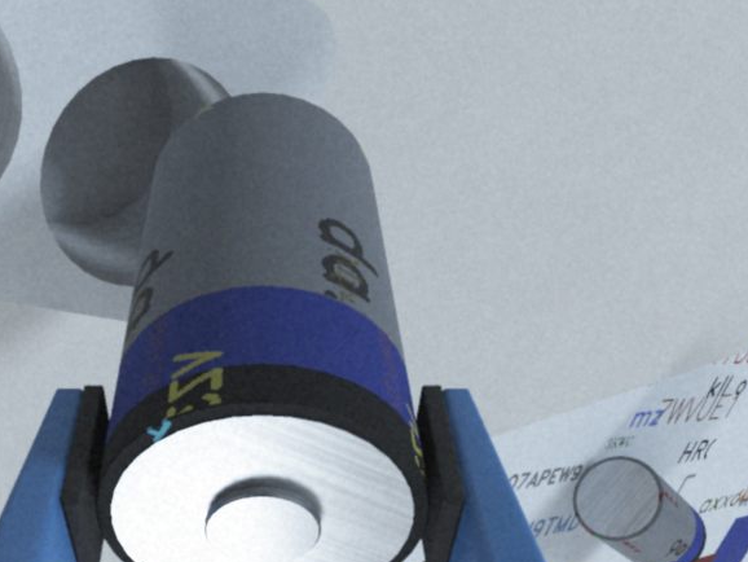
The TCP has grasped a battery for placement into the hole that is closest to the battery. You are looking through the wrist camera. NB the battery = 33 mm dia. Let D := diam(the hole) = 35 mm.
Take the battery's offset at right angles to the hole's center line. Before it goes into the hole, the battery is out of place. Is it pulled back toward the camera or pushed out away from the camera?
Pushed out

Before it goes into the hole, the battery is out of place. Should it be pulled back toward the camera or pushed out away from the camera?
Pulled back

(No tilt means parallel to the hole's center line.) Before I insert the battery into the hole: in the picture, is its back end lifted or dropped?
Dropped

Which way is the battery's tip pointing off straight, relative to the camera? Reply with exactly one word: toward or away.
away

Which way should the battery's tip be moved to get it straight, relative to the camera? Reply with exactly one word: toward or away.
toward

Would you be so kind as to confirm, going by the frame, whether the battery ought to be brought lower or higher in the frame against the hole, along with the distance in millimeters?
Lower, 6.8 mm

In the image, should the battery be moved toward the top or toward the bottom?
Bottom

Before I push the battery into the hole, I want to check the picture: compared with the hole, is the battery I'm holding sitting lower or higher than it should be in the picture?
higher
